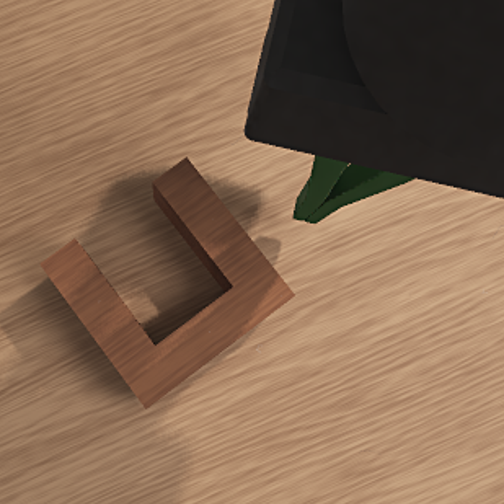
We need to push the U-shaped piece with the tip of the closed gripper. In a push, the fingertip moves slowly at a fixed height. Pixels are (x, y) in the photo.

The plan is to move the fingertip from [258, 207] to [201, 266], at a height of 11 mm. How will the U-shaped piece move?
It slides along with almost no turn.
